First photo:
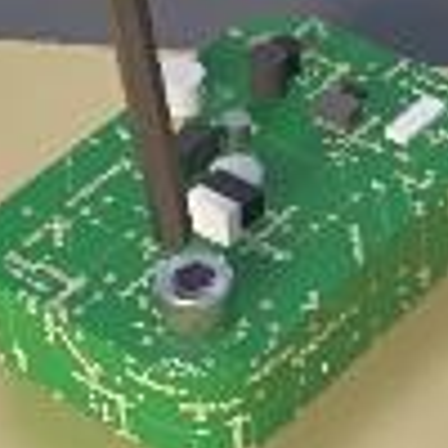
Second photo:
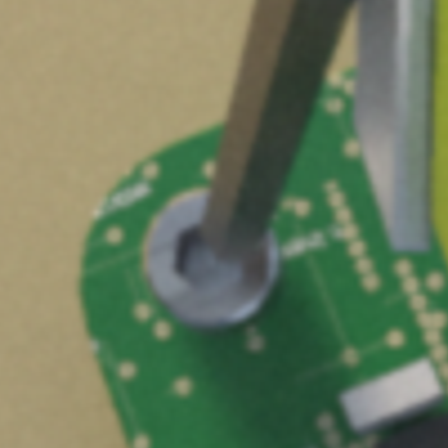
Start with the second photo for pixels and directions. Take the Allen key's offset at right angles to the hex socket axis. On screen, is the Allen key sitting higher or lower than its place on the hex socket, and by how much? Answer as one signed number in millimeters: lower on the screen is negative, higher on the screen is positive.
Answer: +1 mm

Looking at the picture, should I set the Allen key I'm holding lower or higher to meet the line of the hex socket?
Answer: lower

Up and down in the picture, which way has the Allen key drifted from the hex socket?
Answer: Up

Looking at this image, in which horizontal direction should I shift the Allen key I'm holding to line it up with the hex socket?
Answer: To the left.

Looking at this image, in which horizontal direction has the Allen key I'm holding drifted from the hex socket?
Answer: To the right.

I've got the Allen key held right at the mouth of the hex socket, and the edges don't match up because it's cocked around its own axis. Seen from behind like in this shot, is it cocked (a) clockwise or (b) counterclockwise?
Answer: a

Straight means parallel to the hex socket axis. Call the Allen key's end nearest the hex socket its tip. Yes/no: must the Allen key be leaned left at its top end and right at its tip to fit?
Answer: yes

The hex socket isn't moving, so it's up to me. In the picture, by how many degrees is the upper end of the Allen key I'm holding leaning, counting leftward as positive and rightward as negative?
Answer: -10.0°
